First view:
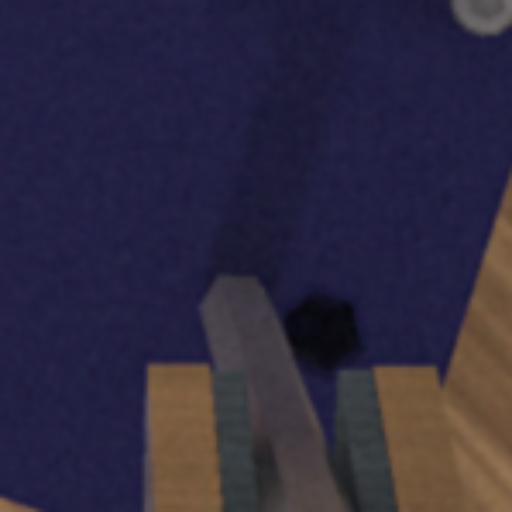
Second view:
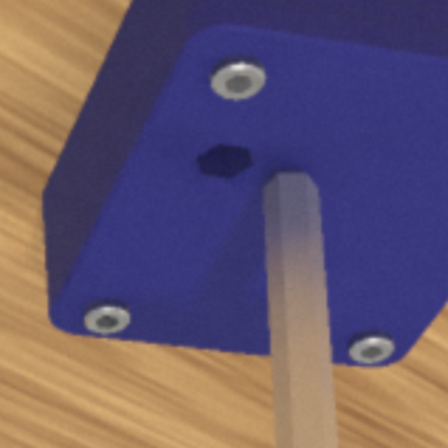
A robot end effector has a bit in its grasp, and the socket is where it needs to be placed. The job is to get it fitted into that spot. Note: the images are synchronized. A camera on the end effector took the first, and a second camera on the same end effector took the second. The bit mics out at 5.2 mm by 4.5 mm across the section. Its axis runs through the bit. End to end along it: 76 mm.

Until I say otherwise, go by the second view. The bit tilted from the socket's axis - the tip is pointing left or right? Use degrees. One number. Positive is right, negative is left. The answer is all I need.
4
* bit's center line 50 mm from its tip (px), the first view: x=298, y=497
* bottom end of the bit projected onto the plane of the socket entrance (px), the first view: x=236, y=305
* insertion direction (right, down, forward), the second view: [-0.07, -0.79, 0.62]
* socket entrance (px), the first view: x=322, y=331
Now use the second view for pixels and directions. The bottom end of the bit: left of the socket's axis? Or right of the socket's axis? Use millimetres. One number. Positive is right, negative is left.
5.7
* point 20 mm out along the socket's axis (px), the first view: x=325, y=363
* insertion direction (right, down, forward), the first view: [0.10, 0.08, 0.99]
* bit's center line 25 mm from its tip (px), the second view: x=304, y=401
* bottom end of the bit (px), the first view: x=236, y=307
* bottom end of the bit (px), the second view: x=290, y=186
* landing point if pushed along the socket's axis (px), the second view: x=288, y=173
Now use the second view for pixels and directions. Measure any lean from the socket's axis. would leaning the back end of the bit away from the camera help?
yes
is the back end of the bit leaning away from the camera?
no
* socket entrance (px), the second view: x=225, y=166
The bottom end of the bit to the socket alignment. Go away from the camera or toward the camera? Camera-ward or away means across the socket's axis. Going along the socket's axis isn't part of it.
toward
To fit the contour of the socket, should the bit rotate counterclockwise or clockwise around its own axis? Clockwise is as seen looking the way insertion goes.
clockwise
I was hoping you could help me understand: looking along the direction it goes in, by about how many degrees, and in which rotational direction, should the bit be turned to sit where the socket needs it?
18° clockwise
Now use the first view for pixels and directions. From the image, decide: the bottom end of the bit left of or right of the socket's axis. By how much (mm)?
left, 6.0 mm
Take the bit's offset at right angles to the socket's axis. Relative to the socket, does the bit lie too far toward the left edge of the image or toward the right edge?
It lies too far toward the left edge.
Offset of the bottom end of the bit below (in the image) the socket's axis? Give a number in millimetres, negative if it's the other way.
-1.8
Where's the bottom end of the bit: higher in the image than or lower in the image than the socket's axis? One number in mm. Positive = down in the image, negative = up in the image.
-1.8
